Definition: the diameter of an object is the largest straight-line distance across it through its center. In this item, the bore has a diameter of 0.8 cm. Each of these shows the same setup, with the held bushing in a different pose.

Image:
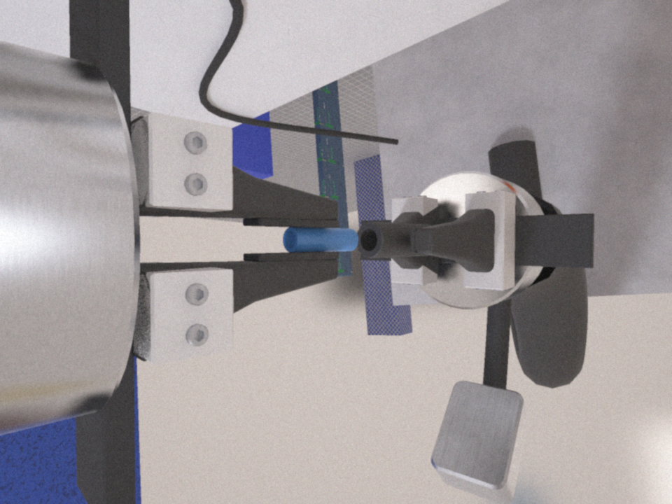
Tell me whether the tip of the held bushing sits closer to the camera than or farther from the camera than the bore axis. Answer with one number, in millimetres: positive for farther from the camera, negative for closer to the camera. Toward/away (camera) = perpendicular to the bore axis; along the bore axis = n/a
0.0

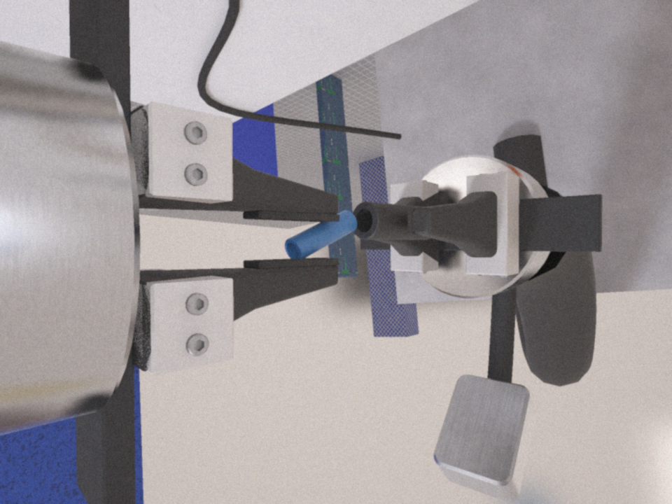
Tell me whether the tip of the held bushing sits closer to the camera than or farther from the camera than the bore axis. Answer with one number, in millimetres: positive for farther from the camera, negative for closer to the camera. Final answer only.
+3.4

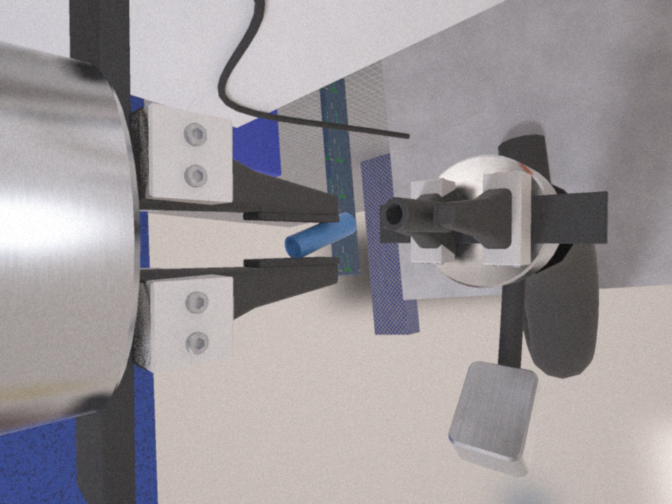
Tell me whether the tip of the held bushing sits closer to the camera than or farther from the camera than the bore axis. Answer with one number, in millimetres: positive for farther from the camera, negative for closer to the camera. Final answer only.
+0.2
